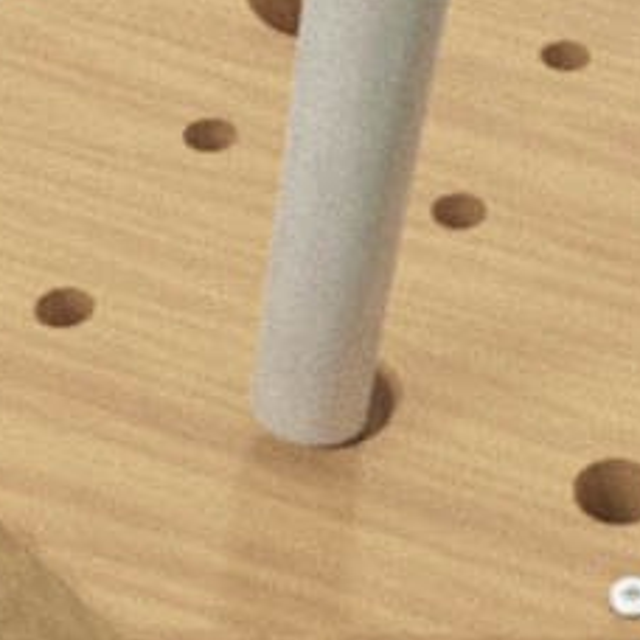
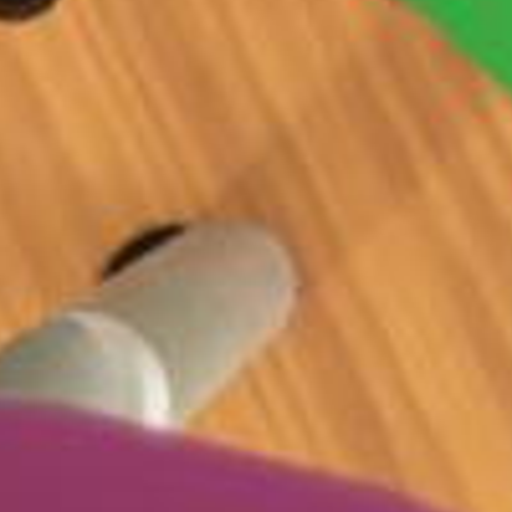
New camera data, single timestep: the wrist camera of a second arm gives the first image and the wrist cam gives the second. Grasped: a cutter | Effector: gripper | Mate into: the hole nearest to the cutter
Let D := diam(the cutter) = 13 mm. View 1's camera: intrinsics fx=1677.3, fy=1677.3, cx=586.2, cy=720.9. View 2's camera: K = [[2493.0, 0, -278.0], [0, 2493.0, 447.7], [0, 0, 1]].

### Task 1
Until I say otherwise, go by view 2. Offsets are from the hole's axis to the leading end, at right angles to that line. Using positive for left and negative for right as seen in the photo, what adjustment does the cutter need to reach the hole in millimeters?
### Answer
+4.9 mm
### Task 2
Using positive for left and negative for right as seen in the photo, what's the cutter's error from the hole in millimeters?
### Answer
-4.9 mm
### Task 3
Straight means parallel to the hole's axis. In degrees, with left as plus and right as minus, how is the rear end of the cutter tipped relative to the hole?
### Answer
+15°
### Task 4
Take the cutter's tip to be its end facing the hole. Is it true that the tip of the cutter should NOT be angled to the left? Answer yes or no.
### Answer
no
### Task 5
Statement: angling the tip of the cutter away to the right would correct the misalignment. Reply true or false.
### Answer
false
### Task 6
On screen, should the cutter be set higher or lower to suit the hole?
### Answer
lower
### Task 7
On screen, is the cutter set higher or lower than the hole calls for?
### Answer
higher
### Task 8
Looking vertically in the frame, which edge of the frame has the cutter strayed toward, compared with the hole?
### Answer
The top edge
